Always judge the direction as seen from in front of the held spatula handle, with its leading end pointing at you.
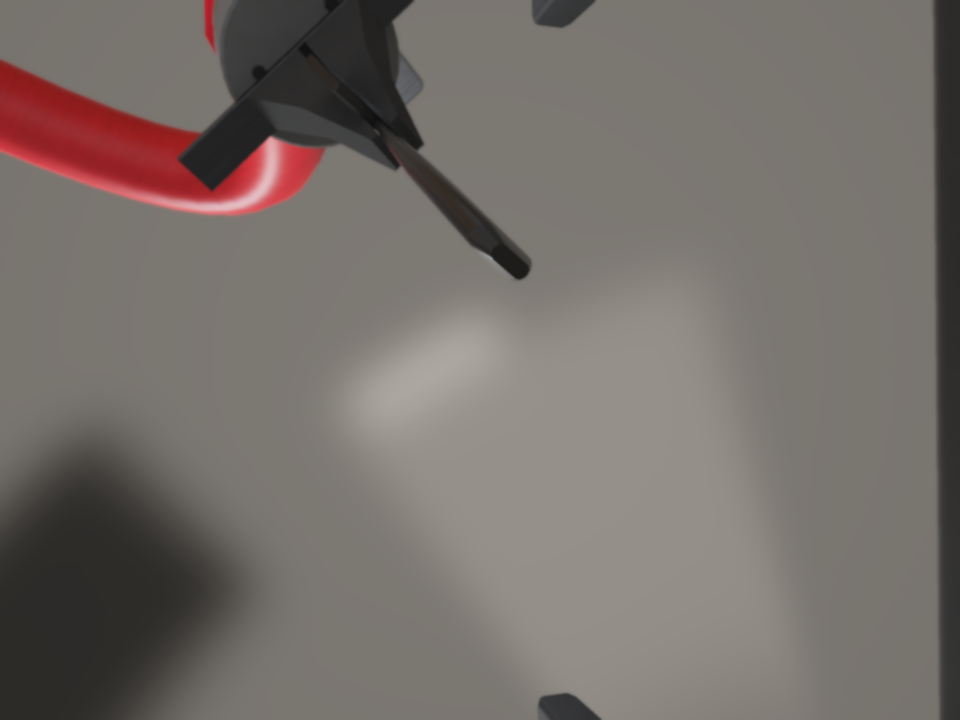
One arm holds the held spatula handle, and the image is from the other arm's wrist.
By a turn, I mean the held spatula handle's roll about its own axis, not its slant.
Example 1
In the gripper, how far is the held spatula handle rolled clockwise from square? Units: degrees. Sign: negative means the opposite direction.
-7
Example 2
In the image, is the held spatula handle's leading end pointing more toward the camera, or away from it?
Toward
